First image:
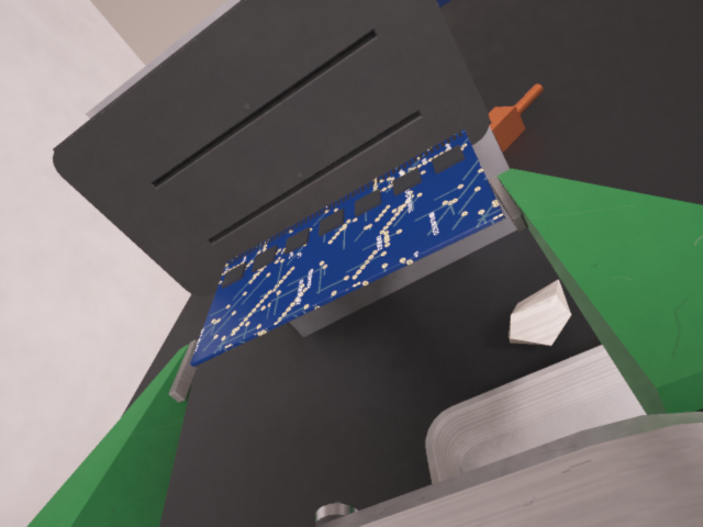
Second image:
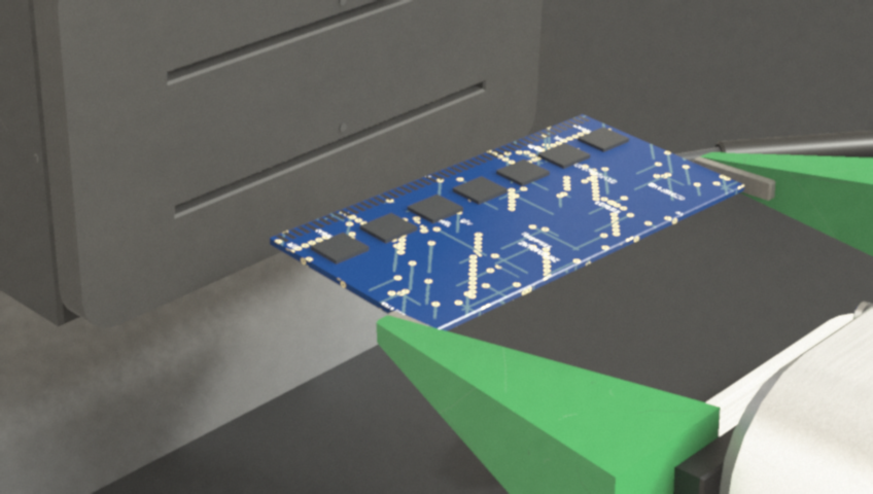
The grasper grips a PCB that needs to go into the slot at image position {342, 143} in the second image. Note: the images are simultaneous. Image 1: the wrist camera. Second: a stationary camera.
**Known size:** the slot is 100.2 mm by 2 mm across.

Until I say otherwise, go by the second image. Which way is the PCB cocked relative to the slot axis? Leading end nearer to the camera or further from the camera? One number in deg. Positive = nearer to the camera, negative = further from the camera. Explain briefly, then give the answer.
If it were straight, the PCB would be seen about 52° from end-on
It's seen about 50° from end-on
Its back end leans 52 - 50 = 2° nearer to the camera, so its leading end points further from the camera
=> -2

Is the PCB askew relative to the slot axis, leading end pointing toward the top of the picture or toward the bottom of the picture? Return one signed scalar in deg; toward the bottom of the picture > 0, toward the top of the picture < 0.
-2

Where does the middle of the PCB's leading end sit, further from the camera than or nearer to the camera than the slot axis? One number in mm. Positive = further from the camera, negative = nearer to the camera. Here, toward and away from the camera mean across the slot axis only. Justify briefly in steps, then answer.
The second image: leading end at (436, 174), slot at (342, 143)
The first image: leading end at (335, 203), slot at (306, 183)
Let g be the gap along the axis, d the offset away from the second image's camera, and s the offset downward in the second image
s ≈ -2.5 mm
In the second image it looks 23.1 mm out along the axis: 0.76 g + 0.65 d = 23.1
In the first image it looks 10.6 mm across the axis (right is positive): 0.99 d + 0.1 s = 10.6
Solving: g = 21.0 mm, d = 11.0 mm
=> 11.0

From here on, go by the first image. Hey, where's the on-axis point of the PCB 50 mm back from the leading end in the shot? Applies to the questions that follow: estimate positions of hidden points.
(328, 297)

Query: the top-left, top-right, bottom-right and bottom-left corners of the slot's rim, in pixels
(211, 238), (412, 114), (415, 119), (215, 242)

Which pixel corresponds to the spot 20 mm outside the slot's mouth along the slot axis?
(304, 208)

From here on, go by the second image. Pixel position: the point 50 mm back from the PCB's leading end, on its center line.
(594, 253)

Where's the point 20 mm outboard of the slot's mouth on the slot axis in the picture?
(402, 170)

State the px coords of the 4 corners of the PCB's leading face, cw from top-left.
(278, 233), (574, 116), (574, 122), (278, 240)

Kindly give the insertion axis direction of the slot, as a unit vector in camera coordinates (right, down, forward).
[-0.73, -0.34, 0.60]

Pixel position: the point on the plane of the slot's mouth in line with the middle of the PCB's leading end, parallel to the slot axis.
(373, 146)

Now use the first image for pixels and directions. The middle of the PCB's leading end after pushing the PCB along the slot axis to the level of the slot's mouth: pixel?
(334, 177)
